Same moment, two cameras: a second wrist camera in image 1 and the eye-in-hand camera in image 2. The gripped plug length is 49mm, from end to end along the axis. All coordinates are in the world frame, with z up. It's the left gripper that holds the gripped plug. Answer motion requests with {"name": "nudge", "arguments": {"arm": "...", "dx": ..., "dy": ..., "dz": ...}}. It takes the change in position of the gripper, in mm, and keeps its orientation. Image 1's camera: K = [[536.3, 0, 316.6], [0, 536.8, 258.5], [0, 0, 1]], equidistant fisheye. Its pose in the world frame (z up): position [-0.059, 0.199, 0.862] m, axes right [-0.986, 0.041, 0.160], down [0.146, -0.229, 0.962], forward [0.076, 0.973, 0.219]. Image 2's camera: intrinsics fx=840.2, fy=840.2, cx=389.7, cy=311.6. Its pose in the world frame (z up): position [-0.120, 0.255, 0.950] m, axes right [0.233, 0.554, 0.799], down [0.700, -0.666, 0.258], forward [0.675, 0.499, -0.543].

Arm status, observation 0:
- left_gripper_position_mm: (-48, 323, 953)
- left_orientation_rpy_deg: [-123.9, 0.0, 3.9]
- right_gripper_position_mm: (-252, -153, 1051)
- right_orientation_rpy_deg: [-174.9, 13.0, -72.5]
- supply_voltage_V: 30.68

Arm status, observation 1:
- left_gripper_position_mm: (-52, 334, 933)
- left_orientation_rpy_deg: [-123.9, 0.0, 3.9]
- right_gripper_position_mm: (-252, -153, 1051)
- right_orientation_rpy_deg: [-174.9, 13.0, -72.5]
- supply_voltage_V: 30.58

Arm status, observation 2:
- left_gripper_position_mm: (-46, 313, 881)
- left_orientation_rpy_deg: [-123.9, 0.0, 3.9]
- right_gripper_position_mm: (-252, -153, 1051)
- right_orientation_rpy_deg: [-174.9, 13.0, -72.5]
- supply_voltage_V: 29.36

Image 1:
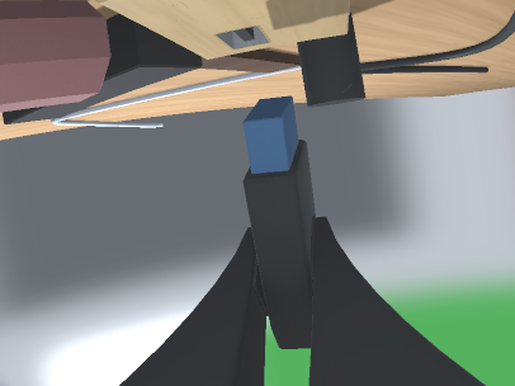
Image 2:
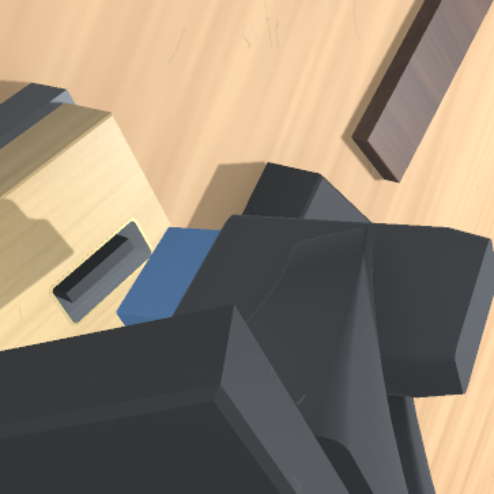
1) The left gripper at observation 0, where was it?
(-48, 323, 953)
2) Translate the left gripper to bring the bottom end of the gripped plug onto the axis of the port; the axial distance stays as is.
{"name": "nudge", "arguments": {"arm": "left", "dx": 3, "dy": 1, "dz": 0}}
